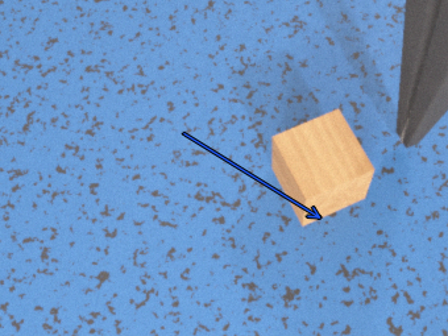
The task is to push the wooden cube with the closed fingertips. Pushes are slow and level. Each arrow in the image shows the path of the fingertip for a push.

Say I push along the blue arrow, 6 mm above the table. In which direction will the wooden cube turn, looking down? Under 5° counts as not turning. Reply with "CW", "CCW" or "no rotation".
CCW
